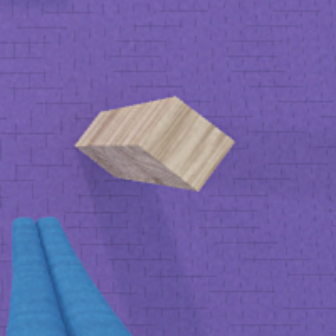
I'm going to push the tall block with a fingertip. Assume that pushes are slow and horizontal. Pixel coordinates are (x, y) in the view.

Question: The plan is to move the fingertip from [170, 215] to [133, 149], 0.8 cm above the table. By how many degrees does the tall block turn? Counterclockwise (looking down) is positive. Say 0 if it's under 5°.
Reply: 18
